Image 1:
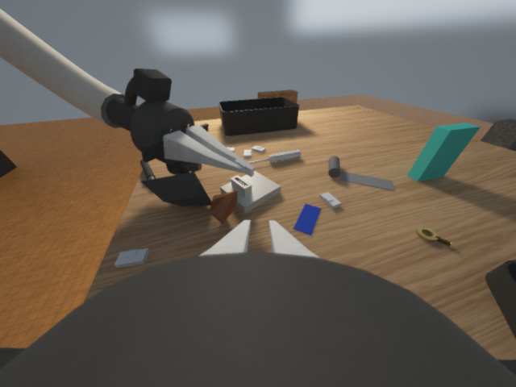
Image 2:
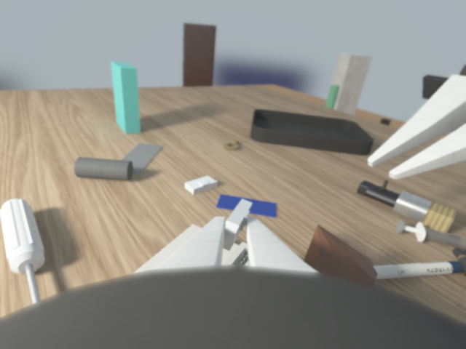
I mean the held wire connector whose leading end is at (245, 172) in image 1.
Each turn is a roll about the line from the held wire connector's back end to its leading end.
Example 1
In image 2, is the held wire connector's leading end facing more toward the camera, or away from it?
away
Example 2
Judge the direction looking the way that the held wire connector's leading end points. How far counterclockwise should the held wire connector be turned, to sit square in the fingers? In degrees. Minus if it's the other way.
16
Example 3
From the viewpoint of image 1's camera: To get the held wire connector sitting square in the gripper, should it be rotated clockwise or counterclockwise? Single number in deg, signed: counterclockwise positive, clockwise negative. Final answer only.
16
